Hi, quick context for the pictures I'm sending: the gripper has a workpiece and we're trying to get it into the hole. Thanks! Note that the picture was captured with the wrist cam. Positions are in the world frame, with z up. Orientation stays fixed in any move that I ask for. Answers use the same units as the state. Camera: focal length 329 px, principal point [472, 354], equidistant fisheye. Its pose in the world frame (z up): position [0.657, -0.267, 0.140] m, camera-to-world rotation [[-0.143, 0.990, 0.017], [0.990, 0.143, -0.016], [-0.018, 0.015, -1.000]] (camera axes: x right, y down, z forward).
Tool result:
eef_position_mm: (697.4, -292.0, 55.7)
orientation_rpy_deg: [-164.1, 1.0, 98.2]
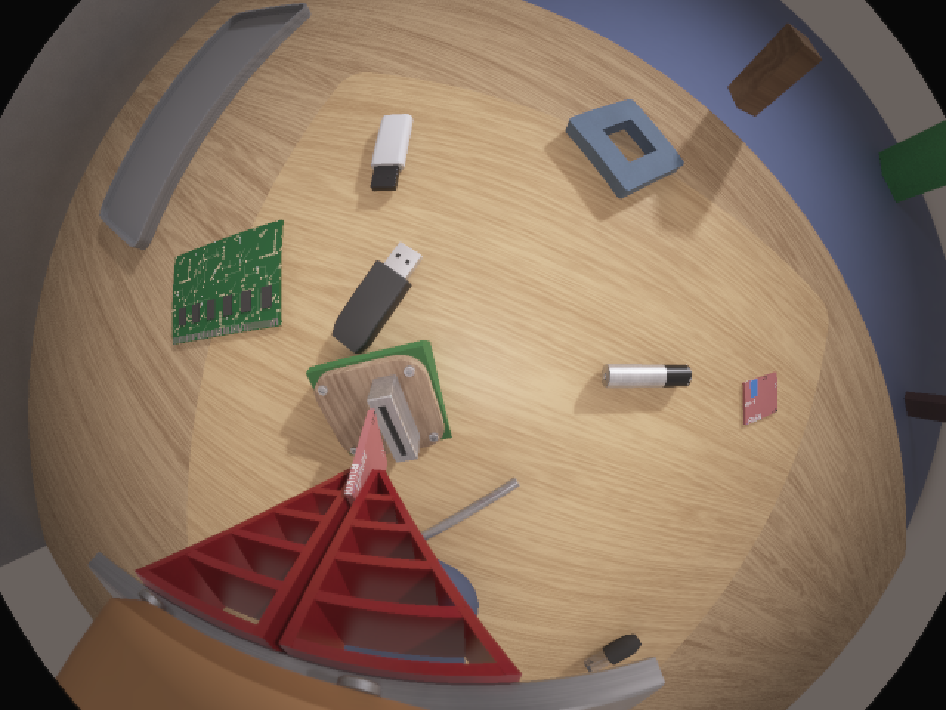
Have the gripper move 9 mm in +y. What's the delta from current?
(0.0, 9.0, 0.0)
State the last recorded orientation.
[-164.1, 1.0, 98.2]
